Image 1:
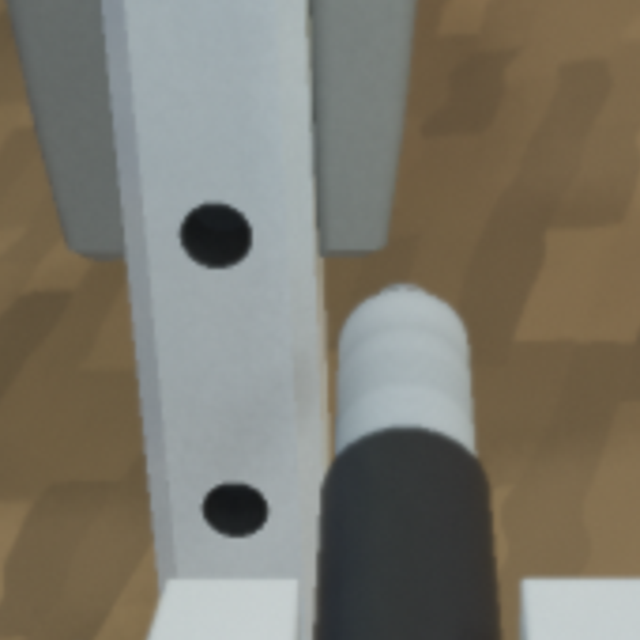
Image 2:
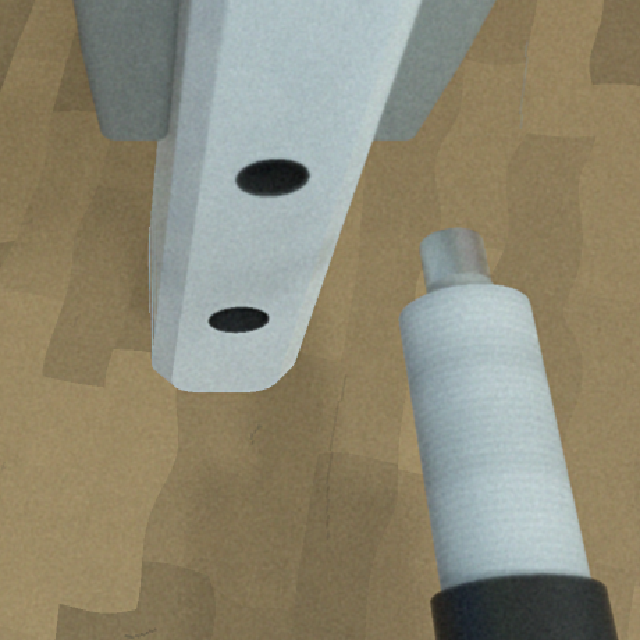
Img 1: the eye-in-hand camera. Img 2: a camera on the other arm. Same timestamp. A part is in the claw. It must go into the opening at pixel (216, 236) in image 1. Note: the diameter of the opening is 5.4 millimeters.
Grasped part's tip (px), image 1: [402, 310]
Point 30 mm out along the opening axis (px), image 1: [183, 432]
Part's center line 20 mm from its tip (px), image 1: [404, 438]
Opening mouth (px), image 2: [272, 178]
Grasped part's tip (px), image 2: [450, 242]
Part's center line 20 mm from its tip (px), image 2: [495, 480]
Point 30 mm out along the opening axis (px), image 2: [308, 559]
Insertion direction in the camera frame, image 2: [0.00, -0.84, 0.54]
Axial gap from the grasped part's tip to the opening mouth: 2.9 mm
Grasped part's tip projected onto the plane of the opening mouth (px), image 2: [445, 211]
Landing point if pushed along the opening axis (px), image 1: [402, 293]

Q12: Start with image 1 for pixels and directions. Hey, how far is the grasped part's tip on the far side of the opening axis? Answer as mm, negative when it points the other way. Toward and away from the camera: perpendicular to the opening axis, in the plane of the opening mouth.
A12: 3.6

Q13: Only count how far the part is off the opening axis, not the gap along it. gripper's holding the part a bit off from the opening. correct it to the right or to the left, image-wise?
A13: to the left

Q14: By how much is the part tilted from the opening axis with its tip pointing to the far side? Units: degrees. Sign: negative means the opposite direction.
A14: 1

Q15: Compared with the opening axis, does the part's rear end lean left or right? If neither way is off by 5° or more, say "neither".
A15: neither
